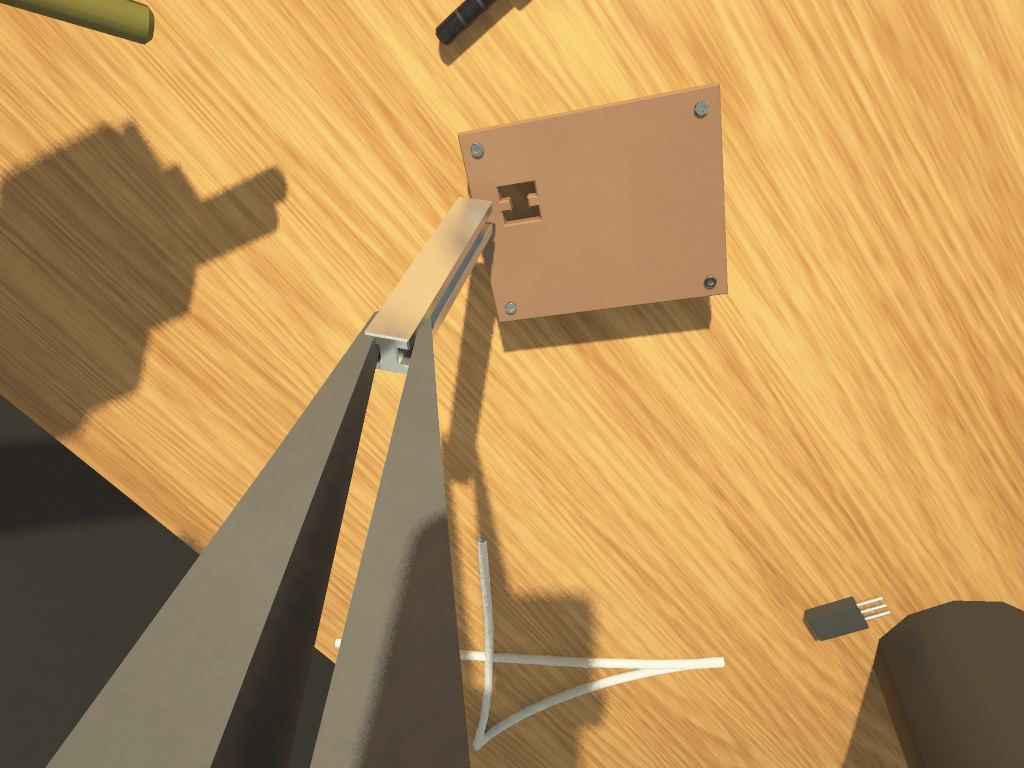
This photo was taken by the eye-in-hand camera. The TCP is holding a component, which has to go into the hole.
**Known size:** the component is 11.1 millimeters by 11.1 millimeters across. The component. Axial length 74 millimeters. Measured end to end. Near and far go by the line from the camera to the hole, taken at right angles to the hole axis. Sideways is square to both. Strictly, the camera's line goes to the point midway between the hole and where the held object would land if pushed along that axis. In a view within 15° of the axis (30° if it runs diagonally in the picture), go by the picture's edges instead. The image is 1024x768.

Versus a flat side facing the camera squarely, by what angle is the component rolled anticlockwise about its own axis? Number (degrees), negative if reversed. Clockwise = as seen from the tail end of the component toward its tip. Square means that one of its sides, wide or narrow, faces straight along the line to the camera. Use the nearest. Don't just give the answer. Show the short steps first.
Across its tip, its midline runs from (461, 212) to (491, 216)
Square to the camera, that would run from (462, 205) to (489, 223)
So it's rolled about 29° anticlockwise
Answer: +29

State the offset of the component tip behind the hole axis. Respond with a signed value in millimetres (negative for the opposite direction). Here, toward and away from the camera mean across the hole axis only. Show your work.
Tip at (476, 214), hole at (519, 204)
Gap along the axis ≈ 7.6 mm
Pushed straight in, it lands at (480, 208)
Its miss has a component of 24.6 px away from the viewer
Scale that way ≈ 2.98 px/mm
Offset = 24.6 / 2.98 = 8.3 mm
Answer: +8.3

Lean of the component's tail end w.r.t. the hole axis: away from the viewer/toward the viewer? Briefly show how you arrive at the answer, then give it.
Tip at (476, 214)
50 mm back along its center line: (422, 299)
If it were straight, that would be at (439, 267)
The difference has a component of 38.6 px away from the viewer
At about 3.48 px/mm, that's 38.6 / 3.48 = 11.1 mm
Its tail end leans asin(11.1 / 50) = 13° that way, so its tip points toward the viewer
Answer: away

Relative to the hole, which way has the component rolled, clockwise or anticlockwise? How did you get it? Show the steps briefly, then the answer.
Across its tip, its midline runs from (461, 212) to (491, 216)
Matched to the hole, that would run from (461, 216) to (491, 212)
So it's rolled about 15° clockwise
Answer: clockwise
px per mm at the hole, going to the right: 3.1
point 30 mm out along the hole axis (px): (505, 230)
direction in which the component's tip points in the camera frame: [0.24, -0.64, 0.73]
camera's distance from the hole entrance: 21.9 cm
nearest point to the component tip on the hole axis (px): (516, 210)
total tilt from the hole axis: 13 degrees
